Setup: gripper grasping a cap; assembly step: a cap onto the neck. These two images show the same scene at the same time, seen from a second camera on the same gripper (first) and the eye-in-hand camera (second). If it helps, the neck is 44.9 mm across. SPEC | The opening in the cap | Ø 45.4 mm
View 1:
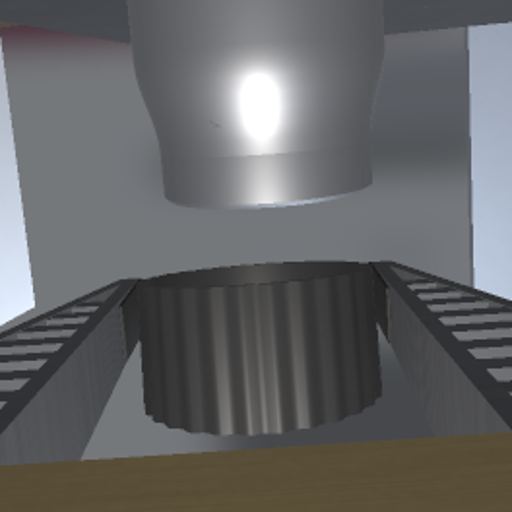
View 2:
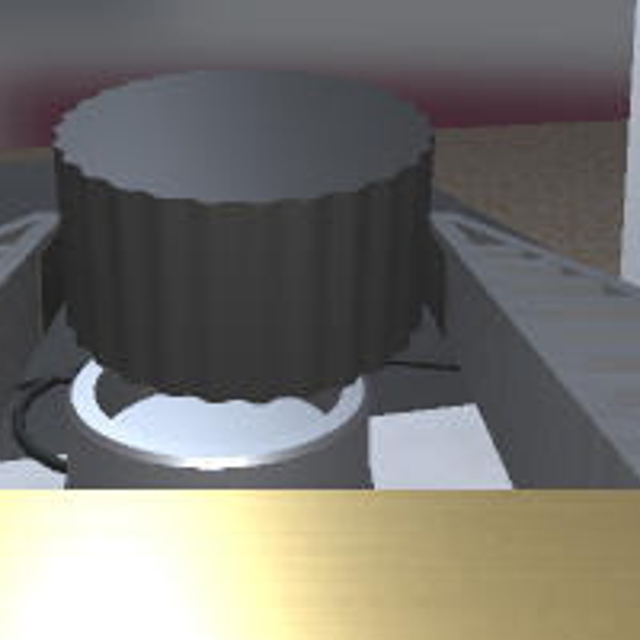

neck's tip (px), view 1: (268, 191)
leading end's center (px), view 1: (254, 272)
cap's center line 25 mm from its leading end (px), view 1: (263, 391)
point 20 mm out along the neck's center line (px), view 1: (274, 279)
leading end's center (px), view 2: (245, 292)
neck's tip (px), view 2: (218, 381)
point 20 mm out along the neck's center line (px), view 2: (218, 252)
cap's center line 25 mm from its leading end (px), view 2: (244, 125)
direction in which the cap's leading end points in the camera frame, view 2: [0.00, 0.95, 0.32]
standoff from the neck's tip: 16 mm
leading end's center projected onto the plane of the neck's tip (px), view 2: (245, 402)
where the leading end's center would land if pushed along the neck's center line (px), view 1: (249, 197)
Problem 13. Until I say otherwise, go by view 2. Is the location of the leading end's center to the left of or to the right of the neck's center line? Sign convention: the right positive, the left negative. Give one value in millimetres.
4
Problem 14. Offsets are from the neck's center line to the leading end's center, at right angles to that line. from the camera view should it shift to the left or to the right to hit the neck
to the left
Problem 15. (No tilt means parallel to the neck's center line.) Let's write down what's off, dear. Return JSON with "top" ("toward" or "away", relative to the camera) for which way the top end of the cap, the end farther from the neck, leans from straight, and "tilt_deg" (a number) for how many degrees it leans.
{"top": "toward", "tilt_deg": 10}
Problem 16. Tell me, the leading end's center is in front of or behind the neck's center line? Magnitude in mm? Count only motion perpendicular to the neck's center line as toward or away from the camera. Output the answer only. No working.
in front, 7 mm
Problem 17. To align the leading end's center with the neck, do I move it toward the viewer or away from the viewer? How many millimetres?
away, 7 mm
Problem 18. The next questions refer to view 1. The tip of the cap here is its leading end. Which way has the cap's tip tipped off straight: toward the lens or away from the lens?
Away from the lens, by 11°.
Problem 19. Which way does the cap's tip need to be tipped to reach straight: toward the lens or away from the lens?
Toward the lens, by 11°.
